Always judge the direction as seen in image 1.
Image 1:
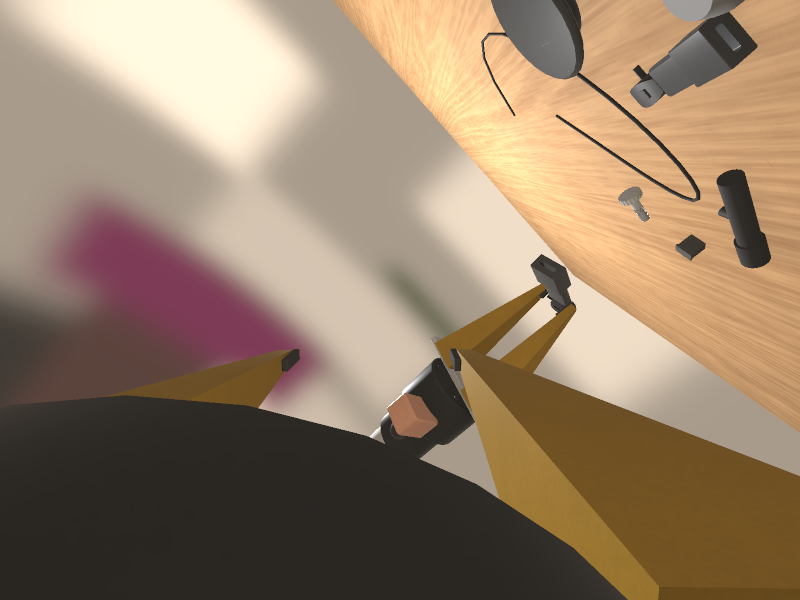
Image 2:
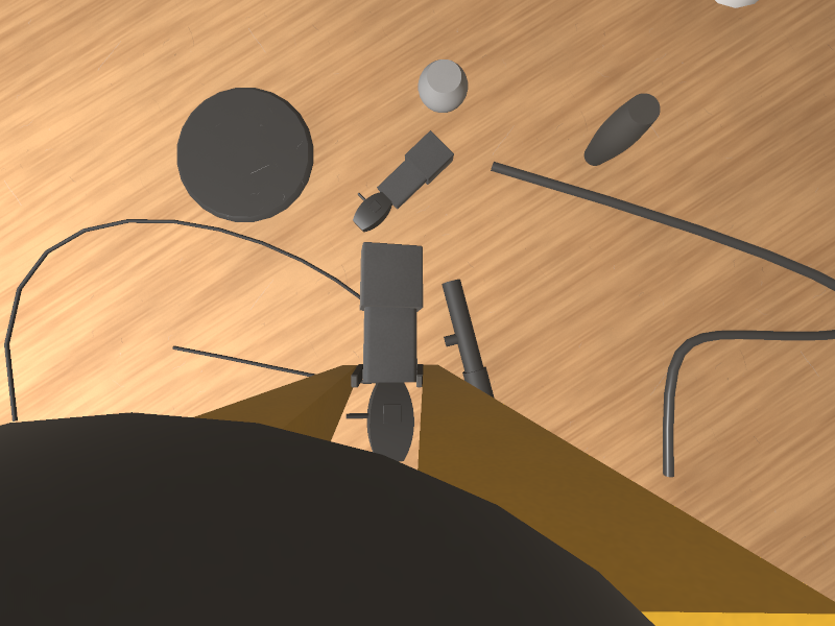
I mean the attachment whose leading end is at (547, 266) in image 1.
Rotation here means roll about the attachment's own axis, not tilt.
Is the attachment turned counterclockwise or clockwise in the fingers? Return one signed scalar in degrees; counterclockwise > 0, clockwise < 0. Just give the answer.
+14
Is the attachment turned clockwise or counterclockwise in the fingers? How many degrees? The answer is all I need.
Counterclockwise, 14°
